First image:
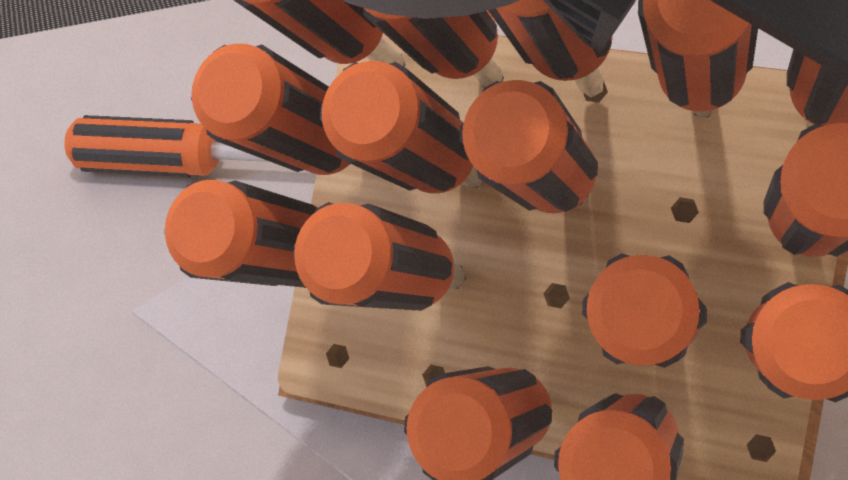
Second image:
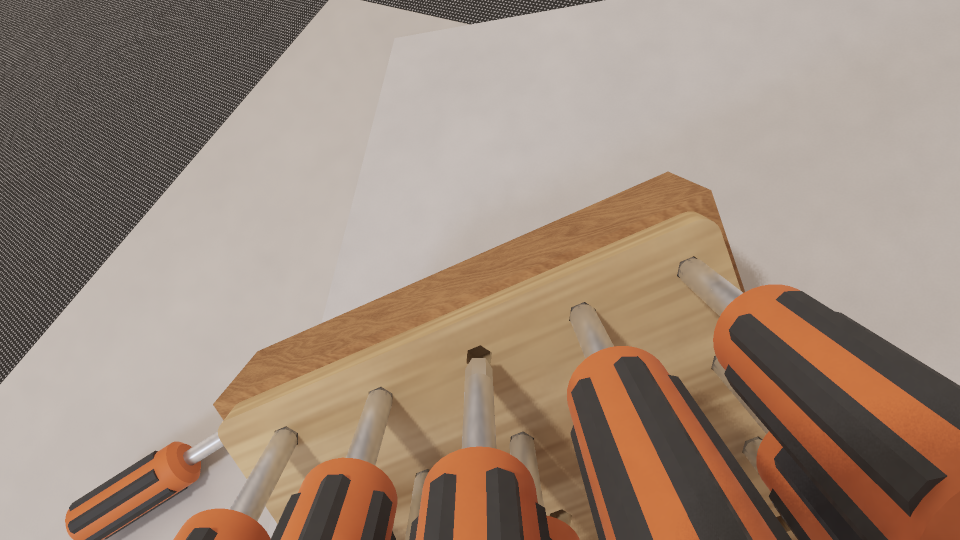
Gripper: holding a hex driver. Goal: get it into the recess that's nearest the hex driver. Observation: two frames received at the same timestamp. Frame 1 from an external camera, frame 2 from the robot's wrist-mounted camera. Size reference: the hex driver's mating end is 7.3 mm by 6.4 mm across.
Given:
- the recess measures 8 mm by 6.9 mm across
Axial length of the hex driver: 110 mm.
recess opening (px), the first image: [594, 90]
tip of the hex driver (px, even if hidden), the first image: [592, 85]
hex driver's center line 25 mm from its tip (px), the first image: [581, 64]
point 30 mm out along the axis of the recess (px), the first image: [582, 65]
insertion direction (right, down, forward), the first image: [0.27, 0.08, 0.96]
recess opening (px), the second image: [479, 357]
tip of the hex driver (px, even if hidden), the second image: [478, 368]
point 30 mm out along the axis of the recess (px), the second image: [479, 415]
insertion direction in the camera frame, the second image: [0.00, -0.30, 0.95]
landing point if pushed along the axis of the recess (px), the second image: [478, 357]
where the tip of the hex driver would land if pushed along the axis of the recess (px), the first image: [594, 90]
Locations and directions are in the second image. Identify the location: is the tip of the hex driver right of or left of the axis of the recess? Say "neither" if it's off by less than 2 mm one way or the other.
neither
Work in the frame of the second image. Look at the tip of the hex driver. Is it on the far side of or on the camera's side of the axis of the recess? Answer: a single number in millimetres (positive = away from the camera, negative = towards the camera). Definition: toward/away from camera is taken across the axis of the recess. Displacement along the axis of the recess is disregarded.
0
